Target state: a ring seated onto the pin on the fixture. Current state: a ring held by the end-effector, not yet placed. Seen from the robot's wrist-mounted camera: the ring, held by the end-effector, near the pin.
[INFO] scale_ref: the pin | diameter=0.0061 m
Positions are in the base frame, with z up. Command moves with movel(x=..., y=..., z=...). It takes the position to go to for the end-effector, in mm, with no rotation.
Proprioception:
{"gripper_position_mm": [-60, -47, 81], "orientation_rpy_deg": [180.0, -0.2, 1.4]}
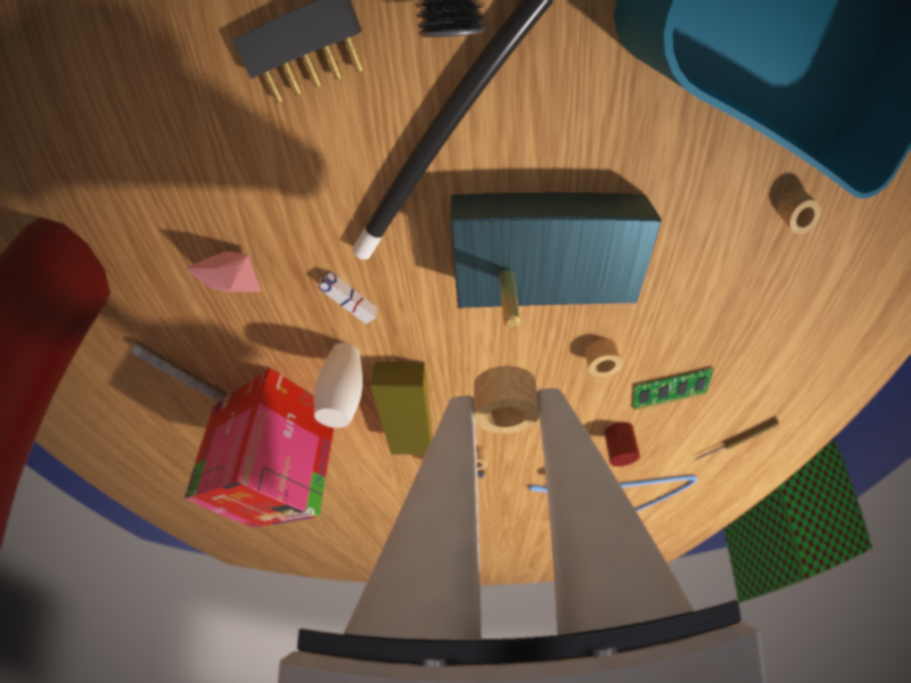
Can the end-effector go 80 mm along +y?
movel(x=-60, y=33, z=81)
